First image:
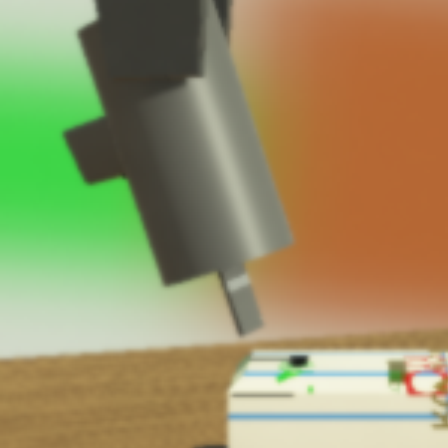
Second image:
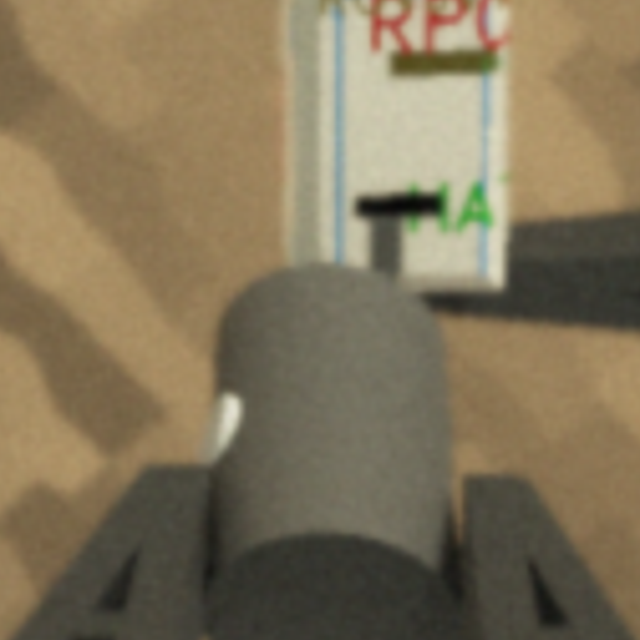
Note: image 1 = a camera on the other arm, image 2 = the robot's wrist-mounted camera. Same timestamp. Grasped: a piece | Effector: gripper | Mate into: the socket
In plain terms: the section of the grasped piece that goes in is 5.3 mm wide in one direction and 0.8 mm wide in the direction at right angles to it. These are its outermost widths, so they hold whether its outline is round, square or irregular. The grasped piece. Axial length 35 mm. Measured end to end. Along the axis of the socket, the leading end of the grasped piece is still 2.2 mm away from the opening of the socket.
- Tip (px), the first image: [252, 331]
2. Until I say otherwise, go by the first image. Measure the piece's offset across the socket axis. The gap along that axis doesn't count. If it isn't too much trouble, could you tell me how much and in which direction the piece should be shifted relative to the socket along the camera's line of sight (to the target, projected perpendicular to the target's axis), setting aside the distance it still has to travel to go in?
5.3 mm toward the camera
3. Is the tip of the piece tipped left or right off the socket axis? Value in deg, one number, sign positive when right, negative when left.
18.0
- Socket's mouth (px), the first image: [298, 360]
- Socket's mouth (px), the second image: [399, 206]
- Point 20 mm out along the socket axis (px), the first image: [297, 166]
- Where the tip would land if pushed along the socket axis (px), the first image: [252, 351]
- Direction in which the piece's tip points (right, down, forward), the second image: [0.01, -0.60, 0.80]
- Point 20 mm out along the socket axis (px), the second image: [431, 288]
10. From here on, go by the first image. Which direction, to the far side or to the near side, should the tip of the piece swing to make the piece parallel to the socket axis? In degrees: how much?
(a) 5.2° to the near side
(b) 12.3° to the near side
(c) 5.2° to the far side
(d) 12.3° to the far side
c
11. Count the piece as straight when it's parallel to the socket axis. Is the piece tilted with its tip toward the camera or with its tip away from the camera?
It's tilted 5.2° with its tip toward the camera.
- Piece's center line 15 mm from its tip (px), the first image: [206, 196]
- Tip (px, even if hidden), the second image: [330, 287]
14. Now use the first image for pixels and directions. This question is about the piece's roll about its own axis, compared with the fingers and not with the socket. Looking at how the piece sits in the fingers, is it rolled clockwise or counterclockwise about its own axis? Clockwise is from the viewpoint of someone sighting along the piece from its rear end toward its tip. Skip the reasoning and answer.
Clockwise
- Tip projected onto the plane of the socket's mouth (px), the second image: [328, 278]
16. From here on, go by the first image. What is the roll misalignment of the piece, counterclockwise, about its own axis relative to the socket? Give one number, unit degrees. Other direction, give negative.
-20.8
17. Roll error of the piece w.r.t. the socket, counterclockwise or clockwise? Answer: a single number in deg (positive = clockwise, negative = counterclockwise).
20.8
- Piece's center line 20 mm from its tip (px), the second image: [331, 467]
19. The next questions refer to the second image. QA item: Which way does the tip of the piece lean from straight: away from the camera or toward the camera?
The tip leans 16.4° toward the camera.
